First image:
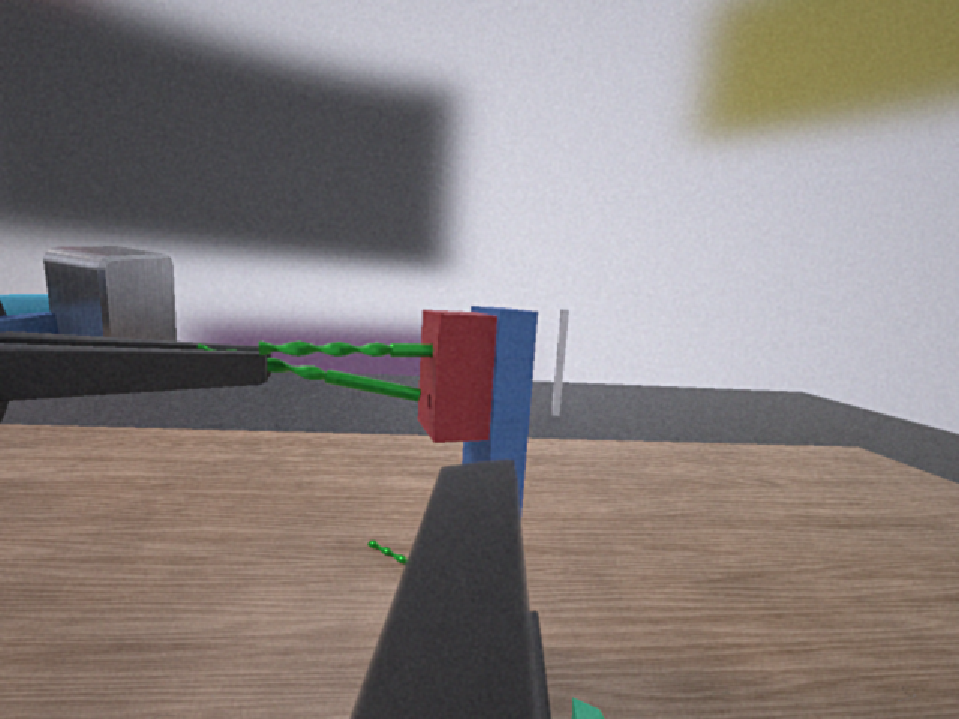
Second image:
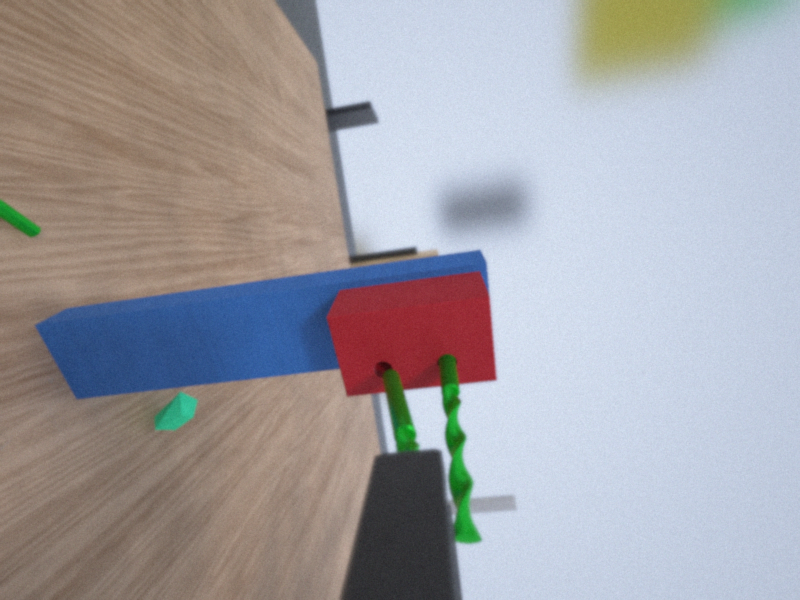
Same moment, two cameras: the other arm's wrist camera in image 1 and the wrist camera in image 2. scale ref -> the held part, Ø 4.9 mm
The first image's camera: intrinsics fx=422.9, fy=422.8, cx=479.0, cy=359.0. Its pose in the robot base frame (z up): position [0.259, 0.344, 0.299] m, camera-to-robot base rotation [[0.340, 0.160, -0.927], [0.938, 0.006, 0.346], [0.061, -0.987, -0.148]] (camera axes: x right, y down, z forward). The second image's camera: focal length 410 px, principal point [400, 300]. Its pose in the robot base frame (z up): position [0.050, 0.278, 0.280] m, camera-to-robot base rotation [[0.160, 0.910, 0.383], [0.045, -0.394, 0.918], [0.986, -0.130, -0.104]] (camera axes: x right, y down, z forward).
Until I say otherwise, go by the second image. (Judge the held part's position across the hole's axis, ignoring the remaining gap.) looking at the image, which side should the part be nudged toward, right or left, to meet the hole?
left
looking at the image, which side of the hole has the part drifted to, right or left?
right
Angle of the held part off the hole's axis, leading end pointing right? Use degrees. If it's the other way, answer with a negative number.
-7.6
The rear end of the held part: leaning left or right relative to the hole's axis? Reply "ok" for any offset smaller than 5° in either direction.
right
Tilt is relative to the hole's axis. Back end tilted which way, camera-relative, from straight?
Toward the camera.
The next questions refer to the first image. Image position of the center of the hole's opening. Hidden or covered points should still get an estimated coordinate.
[429, 401]
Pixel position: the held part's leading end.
[420, 395]
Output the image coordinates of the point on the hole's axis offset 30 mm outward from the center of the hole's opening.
[341, 404]
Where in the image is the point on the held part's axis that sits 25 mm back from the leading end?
[348, 381]
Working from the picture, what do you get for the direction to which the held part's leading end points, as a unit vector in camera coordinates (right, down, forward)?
[0.96, 0.22, 0.20]
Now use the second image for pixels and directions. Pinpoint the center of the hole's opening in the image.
[383, 369]
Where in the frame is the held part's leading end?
[390, 377]
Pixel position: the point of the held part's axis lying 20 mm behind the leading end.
[398, 408]
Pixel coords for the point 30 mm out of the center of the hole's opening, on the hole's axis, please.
[372, 443]
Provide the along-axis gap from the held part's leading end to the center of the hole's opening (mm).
4
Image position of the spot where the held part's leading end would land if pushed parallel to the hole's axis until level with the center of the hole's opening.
[391, 370]
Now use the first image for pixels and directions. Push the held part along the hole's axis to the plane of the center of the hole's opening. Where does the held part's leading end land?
[429, 395]
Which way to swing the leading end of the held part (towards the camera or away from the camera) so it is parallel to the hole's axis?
away
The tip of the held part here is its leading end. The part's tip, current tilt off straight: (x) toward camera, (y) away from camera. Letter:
x
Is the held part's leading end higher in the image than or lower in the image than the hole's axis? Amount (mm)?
2 mm higher
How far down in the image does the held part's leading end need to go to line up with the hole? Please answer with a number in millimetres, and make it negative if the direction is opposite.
2
